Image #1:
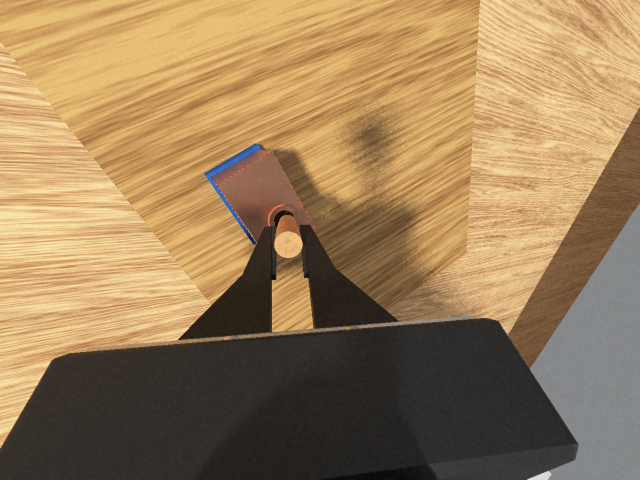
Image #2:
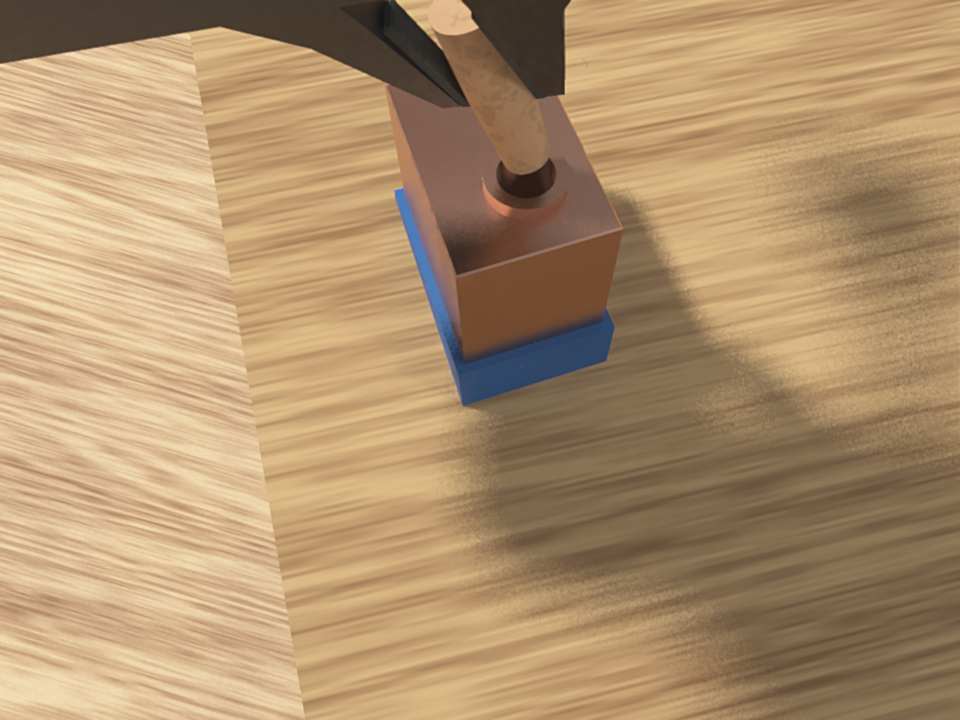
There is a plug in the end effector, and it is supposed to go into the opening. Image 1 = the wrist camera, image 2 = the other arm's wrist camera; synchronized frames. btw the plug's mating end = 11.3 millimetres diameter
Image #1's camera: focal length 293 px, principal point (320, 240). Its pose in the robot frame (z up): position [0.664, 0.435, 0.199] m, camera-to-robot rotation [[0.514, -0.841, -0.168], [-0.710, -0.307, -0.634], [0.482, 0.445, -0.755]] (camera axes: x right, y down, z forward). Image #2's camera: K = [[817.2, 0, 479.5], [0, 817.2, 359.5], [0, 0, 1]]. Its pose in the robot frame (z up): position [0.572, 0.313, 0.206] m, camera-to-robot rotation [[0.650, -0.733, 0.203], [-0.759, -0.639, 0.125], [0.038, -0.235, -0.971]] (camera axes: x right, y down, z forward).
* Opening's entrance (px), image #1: (284, 220)
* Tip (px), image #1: (287, 222)
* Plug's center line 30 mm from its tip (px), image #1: (288, 241)
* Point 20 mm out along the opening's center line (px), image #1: (296, 229)
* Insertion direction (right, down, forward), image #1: [-0.40, -0.28, 0.87]
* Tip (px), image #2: (526, 154)
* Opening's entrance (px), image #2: (526, 173)
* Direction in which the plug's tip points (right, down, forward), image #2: [0.31, 0.44, 0.84]
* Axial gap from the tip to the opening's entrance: 5.5 mm
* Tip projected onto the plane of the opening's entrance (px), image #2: (526, 173)
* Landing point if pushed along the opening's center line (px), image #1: (284, 220)
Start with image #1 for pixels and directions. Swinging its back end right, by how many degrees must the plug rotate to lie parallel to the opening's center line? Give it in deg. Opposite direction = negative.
17
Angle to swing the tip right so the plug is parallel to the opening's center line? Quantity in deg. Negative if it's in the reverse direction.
-17
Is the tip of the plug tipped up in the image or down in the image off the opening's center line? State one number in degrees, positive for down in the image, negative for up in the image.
-1
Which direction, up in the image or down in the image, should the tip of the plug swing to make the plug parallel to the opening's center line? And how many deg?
Down, 1 degree
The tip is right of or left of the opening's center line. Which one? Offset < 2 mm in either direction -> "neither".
neither
